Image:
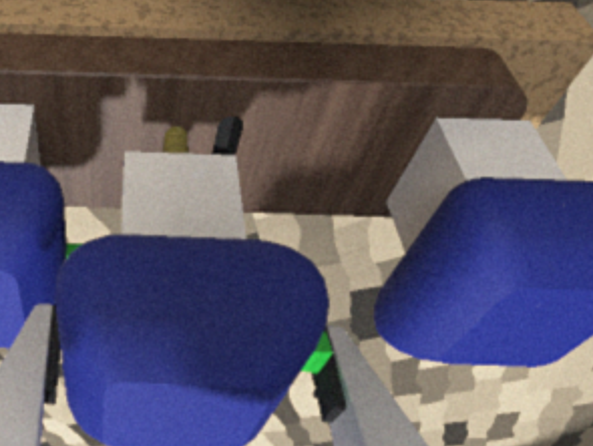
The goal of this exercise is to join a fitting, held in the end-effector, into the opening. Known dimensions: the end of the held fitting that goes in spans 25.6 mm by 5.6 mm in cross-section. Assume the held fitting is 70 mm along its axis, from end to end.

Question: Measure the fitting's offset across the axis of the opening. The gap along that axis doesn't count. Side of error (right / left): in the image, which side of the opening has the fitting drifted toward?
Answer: Left
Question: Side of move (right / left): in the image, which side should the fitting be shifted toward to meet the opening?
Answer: Right
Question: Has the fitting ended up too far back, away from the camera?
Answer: No
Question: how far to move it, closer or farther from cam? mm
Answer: farther, 13.4 mm
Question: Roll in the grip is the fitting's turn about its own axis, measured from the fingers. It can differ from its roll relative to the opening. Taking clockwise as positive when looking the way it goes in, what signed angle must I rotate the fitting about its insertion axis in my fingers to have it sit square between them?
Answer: 4°
